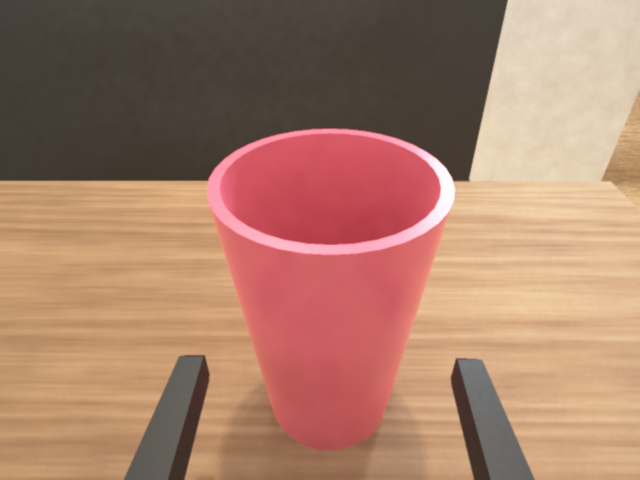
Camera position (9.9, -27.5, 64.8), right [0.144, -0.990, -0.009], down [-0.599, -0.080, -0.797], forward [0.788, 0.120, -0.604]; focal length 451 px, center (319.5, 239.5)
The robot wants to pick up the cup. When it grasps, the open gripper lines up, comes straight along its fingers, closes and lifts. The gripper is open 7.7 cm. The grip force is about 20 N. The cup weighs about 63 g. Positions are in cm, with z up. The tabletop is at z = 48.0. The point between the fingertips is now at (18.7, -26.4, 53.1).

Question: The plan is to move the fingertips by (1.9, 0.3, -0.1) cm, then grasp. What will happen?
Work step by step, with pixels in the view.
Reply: Open fingertips: (217, 322) and (437, 324)
Their height above the table: 4.9 cm
Way in: clear.
The fingers overlap it by 2.5 cm from their tips.
Width at the pads: 5.6 cm
Once gripped, the pads press on it about 10° from head-on.
Weight: about 63 g
Center of mass: (329, 310)
The pads can hold that.
Answer: It's held firmly, and lifts cleanly.

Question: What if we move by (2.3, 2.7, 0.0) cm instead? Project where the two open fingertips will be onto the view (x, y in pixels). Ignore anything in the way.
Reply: (157, 305) and (370, 307)

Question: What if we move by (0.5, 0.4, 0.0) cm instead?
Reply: (199, 351) and (438, 354)

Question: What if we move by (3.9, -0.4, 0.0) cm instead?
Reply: (252, 282) and (455, 284)
